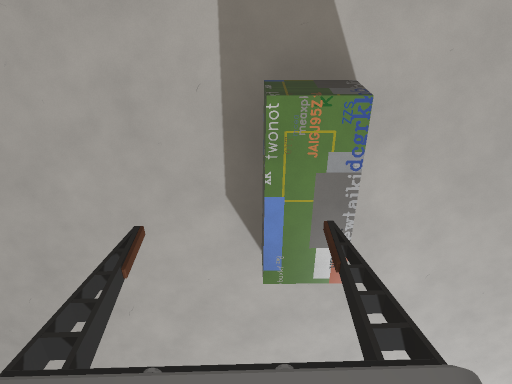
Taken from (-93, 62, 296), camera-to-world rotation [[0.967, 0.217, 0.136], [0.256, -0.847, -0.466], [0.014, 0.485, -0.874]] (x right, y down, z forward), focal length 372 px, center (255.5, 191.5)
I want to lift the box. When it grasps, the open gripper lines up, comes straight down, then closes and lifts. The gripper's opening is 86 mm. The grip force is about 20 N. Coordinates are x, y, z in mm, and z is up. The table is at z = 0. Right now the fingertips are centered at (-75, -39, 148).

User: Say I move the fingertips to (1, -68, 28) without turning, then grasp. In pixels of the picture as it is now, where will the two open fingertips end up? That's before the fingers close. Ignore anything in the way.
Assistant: (269, 193) and (373, 190)

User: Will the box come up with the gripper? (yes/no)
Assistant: no
